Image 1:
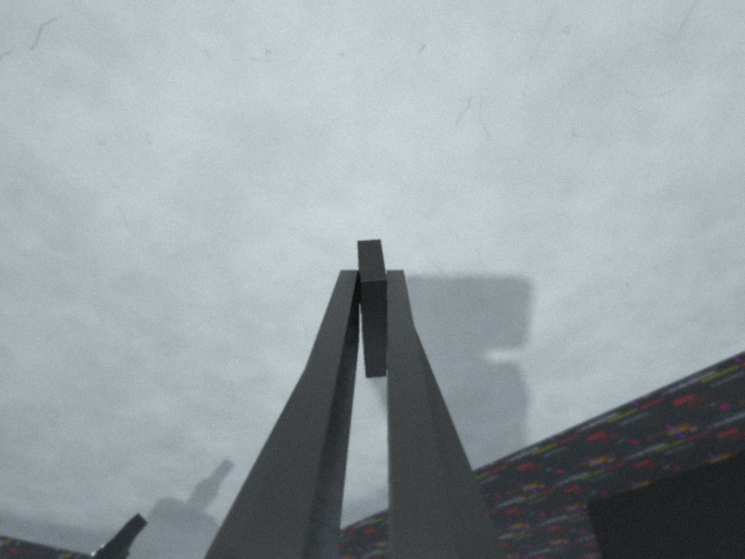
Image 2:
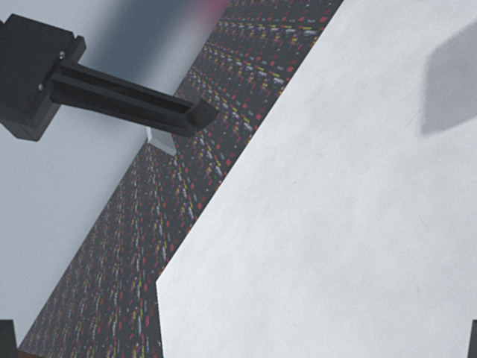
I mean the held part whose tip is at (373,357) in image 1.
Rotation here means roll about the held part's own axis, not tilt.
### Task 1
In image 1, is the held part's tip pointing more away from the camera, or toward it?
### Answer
Away

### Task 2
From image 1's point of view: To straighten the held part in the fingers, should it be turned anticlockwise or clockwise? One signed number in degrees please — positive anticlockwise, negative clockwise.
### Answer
-6

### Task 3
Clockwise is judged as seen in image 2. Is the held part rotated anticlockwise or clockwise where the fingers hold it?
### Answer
Clockwise

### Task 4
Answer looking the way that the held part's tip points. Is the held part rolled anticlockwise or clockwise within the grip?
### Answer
Anticlockwise

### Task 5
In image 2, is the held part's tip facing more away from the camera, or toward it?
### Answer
Toward
